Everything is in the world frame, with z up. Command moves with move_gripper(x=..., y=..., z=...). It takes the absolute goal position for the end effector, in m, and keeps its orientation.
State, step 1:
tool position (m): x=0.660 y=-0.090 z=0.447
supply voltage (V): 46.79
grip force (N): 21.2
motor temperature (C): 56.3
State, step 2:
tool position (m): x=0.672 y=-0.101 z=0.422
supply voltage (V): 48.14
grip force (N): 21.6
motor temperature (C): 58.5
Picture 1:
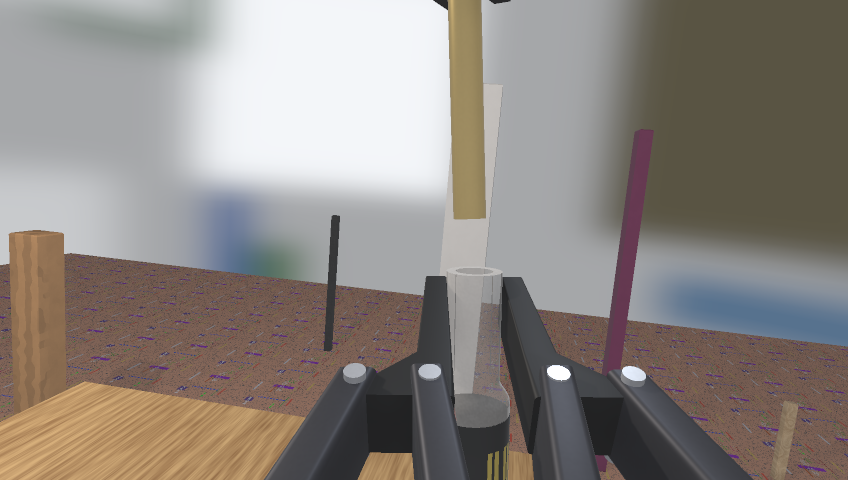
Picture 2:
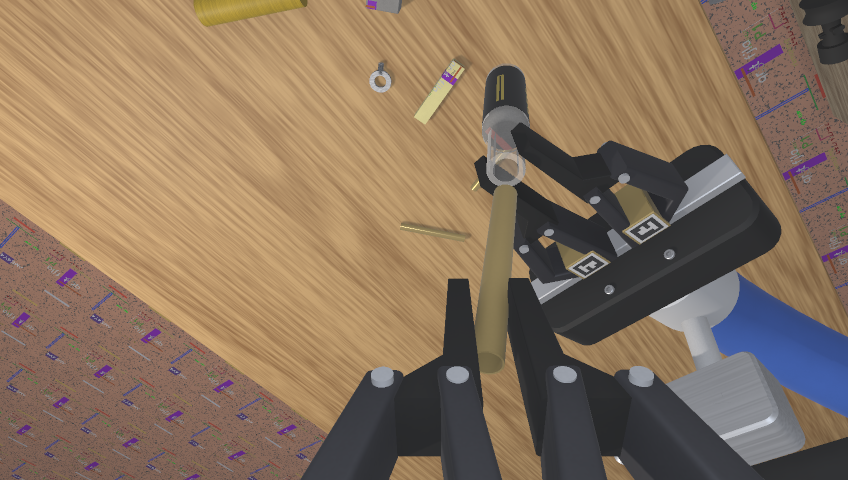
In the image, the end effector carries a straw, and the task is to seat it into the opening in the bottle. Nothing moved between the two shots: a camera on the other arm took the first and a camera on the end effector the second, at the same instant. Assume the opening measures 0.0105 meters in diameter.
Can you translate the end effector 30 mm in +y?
move_gripper(x=0.672, y=-0.071, z=0.422)
